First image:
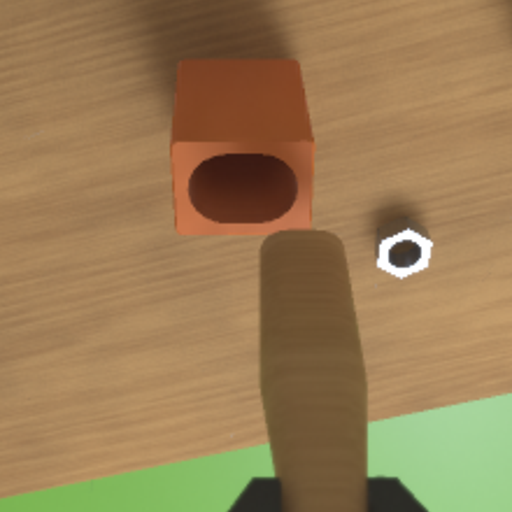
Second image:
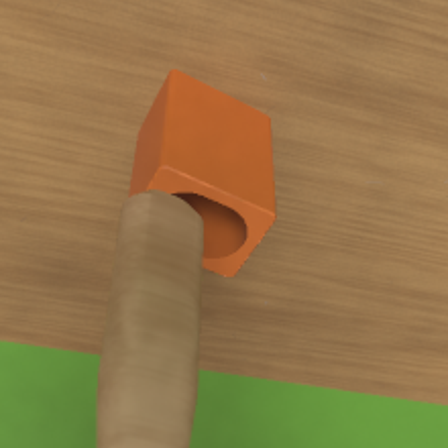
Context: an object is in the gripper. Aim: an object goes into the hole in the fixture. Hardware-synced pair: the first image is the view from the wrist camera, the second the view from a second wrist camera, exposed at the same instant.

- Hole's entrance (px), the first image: (243, 189)
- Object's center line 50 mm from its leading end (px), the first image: (316, 420)
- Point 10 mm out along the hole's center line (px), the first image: (244, 217)
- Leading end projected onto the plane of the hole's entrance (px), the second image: (166, 181)
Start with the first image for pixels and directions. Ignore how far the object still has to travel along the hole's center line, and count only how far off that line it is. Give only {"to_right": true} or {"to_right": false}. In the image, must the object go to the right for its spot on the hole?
{"to_right": false}
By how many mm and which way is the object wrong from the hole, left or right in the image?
10.2 mm right
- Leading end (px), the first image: (301, 243)
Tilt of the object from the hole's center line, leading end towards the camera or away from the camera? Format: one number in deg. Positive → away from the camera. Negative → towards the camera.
4.3
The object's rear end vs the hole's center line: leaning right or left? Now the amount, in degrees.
Left, 1.6 deg
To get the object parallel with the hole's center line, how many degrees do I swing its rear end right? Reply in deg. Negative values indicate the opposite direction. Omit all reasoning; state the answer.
1.6
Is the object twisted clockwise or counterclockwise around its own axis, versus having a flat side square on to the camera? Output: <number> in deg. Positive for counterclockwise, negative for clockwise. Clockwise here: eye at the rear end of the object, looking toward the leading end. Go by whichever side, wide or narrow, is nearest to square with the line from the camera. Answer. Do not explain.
-6.1
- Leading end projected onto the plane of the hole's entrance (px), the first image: (298, 221)
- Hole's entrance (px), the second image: (199, 226)
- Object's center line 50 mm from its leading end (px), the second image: (144, 430)
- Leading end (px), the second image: (164, 205)
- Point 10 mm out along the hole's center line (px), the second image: (197, 258)
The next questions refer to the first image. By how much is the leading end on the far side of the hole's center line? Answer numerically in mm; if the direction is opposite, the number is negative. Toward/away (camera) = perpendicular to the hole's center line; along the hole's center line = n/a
8.5
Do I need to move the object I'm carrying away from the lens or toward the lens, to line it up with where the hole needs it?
I need to move it toward the lens.
